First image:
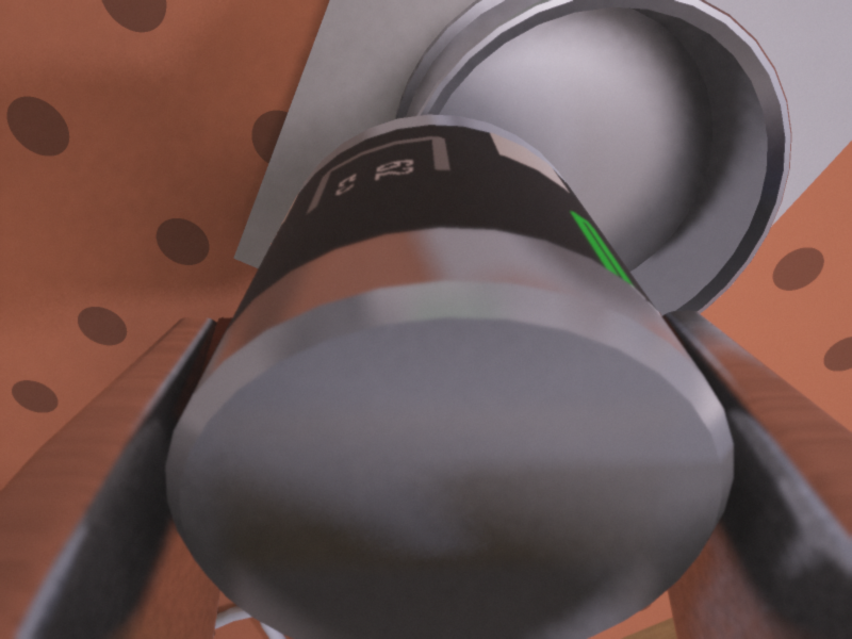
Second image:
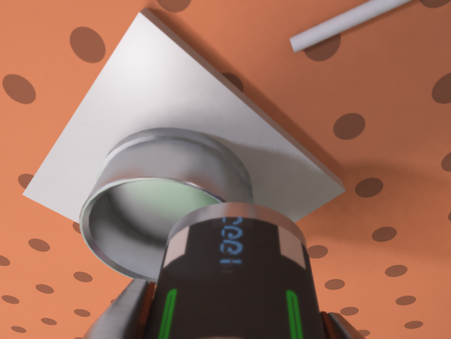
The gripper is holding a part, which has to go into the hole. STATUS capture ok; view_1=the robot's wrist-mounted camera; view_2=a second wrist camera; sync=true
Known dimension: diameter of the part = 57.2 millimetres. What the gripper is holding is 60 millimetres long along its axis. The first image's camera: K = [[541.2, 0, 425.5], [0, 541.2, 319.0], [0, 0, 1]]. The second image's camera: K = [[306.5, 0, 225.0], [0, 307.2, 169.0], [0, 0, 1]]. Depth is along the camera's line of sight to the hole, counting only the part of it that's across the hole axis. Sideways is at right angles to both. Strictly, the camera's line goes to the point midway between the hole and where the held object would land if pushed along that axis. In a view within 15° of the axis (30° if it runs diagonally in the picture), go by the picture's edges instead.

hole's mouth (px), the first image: (588, 210)
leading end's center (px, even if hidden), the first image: (433, 266)
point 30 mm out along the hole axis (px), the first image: (644, 289)
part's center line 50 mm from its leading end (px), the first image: (446, 463)
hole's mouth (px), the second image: (165, 242)
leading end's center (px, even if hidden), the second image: (236, 247)
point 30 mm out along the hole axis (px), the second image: (148, 309)
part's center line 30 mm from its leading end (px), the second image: (234, 320)
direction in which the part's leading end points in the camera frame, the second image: [0.05, -0.62, 0.78]
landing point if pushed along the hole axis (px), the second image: (236, 241)
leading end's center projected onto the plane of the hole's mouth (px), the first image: (433, 258)
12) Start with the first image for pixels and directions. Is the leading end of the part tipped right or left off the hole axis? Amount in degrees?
0.0°
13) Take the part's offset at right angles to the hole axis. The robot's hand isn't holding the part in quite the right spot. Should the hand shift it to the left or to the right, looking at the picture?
It should shift it to the right.
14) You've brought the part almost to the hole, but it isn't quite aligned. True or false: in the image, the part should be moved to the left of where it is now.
False
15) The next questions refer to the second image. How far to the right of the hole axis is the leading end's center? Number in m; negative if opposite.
+0.0304
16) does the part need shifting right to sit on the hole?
no
